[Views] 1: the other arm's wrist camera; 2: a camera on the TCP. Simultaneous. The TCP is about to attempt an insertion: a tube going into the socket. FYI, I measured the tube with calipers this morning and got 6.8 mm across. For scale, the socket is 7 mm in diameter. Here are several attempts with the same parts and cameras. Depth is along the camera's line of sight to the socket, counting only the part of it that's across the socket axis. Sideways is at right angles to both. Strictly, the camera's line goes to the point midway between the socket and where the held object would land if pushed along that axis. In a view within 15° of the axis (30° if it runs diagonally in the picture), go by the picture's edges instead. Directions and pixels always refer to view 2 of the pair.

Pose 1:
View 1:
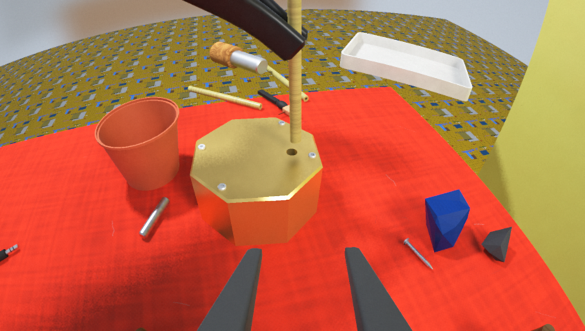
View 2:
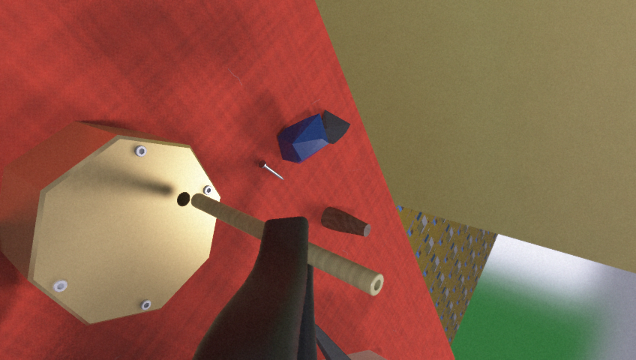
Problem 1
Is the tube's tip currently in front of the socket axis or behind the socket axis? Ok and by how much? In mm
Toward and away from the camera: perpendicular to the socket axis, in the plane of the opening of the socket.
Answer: behind, 0.6 mm
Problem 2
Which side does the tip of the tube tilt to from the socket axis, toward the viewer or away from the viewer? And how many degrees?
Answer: away, 3°

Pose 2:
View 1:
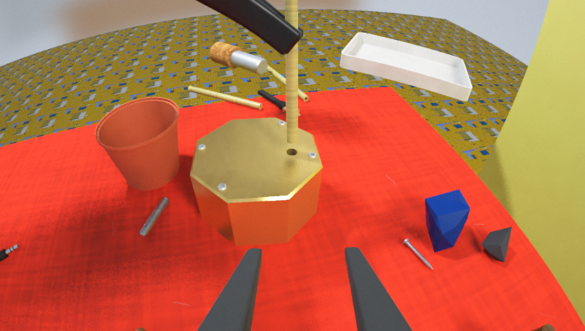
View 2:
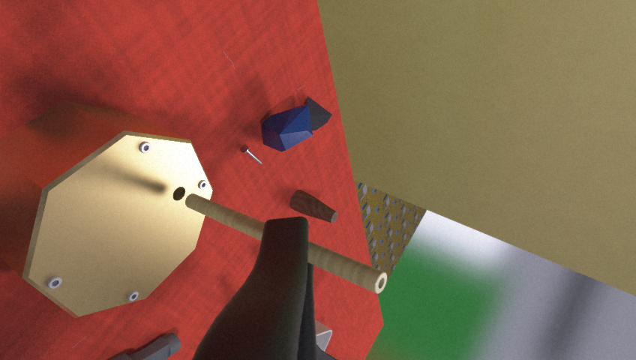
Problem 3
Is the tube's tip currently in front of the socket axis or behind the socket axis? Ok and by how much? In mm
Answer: behind, 0.1 mm
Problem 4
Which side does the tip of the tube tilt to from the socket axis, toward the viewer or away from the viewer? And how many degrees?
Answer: away, 11°

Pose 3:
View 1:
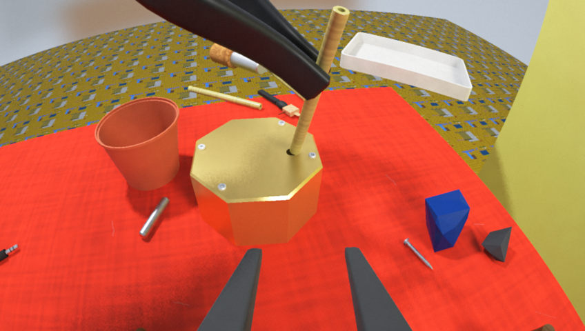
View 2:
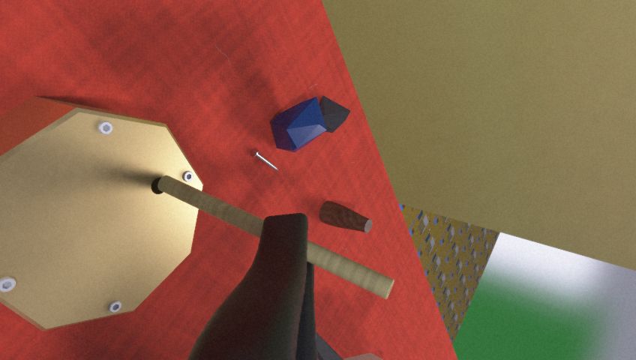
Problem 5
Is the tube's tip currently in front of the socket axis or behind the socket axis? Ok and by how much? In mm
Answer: behind, 0.8 mm
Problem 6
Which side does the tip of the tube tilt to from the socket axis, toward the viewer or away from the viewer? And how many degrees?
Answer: toward, 18°

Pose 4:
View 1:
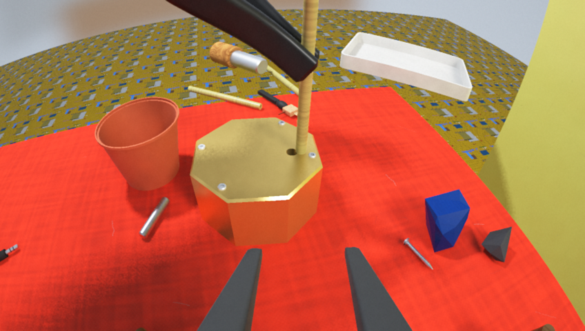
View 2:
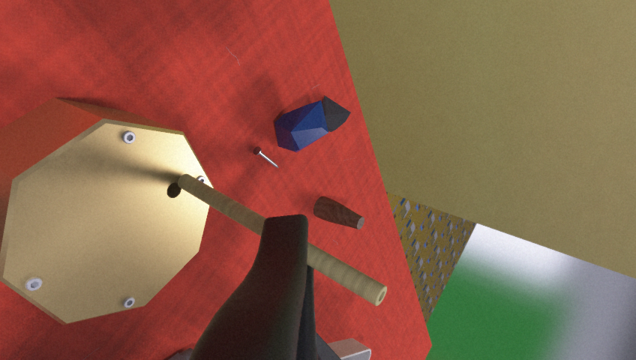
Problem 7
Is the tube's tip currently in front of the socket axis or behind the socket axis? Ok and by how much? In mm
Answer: behind, 2.0 mm
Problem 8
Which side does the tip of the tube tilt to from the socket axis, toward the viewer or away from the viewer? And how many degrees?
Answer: toward, 4°

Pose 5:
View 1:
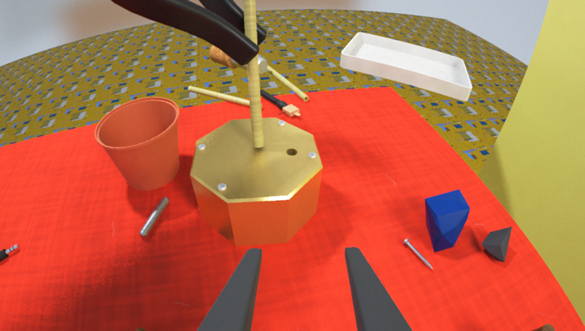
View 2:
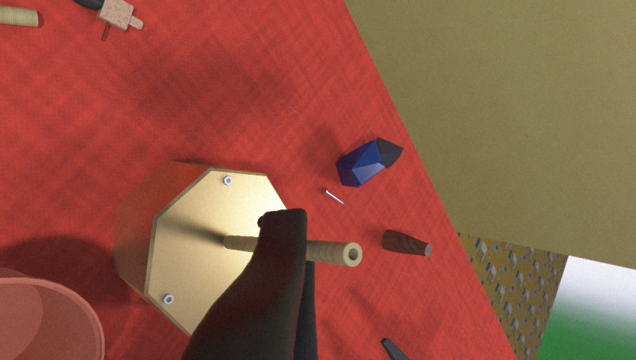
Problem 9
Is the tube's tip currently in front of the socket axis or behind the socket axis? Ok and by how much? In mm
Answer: in front, 15.8 mm
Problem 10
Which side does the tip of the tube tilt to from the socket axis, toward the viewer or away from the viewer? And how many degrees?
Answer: away, 16°

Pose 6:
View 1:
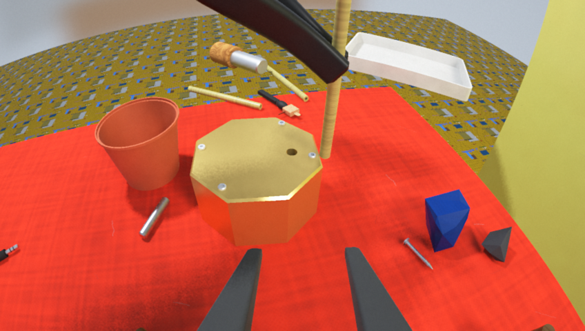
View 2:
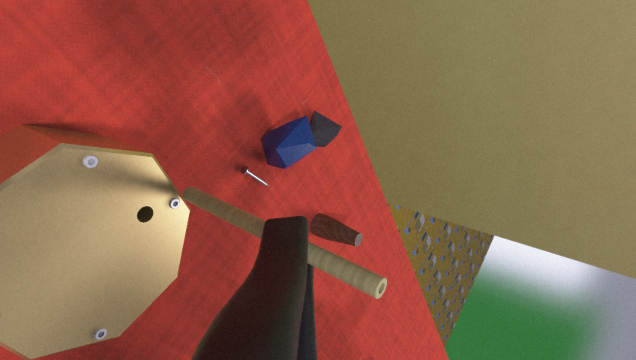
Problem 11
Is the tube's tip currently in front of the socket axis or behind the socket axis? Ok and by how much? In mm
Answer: behind, 13.1 mm
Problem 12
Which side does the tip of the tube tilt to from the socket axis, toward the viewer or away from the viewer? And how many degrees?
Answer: toward, 2°
